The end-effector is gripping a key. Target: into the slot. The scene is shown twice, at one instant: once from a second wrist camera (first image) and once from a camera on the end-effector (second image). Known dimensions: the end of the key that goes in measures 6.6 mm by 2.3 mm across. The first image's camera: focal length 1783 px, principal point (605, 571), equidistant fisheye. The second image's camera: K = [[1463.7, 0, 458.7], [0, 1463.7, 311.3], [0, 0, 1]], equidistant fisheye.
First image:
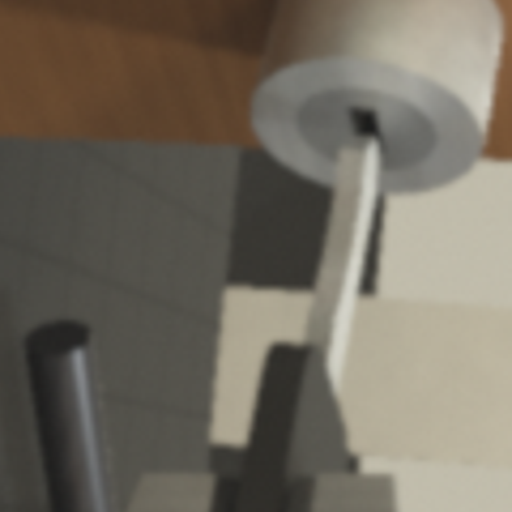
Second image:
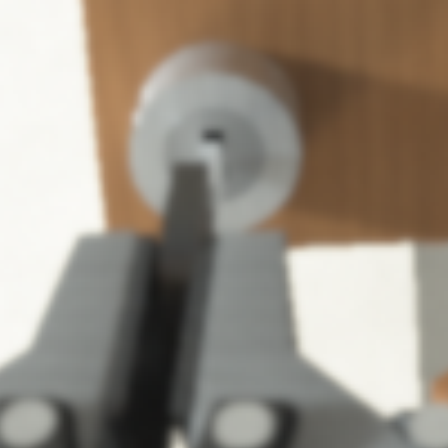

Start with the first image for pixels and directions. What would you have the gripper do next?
It's lined up and straight, so push it straight in.
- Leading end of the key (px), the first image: (363, 142)
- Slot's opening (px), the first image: (366, 130)
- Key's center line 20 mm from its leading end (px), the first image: (324, 341)
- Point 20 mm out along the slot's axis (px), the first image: (327, 327)
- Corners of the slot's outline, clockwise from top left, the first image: (347, 106), (376, 108), (384, 152), (356, 151)
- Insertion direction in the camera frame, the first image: [0.10, -0.93, 0.37]
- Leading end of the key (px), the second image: (213, 160)
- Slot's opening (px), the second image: (214, 155)
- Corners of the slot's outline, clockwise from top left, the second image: (201, 129), (222, 128), (226, 180), (205, 181)
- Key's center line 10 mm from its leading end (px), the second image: (208, 193)
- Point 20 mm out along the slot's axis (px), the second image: (204, 223)
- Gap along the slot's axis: 1.4 mm
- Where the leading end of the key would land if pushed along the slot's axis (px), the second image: (214, 156)
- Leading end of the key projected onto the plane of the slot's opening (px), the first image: (366, 129)
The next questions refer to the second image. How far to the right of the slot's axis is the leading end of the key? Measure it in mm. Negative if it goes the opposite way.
0.0
